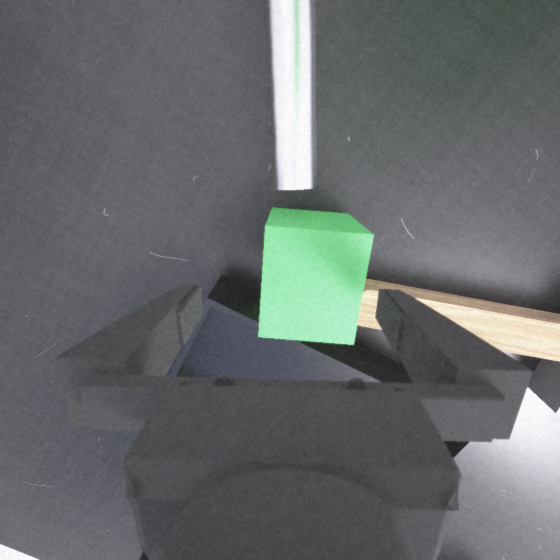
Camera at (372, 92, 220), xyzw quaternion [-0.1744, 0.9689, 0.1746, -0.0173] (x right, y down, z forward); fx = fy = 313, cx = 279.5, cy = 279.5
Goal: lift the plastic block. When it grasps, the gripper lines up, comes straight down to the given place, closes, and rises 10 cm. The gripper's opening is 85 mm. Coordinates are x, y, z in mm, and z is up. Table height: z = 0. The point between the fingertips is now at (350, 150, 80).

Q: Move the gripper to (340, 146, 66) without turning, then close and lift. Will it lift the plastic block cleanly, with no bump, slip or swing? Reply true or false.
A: true

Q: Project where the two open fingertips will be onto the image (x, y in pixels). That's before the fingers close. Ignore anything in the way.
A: (229, 288) and (390, 292)

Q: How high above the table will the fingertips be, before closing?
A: 66 mm
